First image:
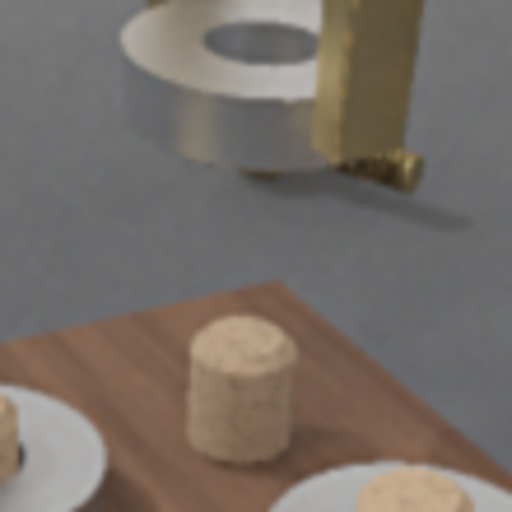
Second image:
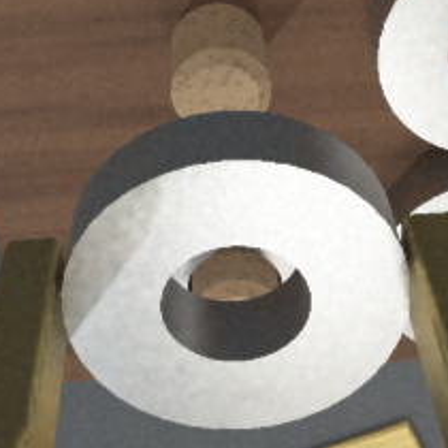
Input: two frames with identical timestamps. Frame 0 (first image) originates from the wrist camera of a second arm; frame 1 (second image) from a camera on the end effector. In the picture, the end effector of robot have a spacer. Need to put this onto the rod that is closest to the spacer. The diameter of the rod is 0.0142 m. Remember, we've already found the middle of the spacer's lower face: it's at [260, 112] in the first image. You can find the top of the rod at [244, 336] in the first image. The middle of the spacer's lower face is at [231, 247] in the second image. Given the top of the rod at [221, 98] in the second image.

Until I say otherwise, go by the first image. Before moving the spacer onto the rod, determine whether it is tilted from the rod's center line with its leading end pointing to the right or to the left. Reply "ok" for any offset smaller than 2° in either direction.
ok
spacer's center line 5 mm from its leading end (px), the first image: [262, 76]
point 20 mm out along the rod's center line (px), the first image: [252, 203]
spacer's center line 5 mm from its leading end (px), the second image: [234, 276]
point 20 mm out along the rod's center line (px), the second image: [227, 182]
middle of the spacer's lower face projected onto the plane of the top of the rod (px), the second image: [221, 96]
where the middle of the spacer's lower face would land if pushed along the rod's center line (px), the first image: [246, 335]
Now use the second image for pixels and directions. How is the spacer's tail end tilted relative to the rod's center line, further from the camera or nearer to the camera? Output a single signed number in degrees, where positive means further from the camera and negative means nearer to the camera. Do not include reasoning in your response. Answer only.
0
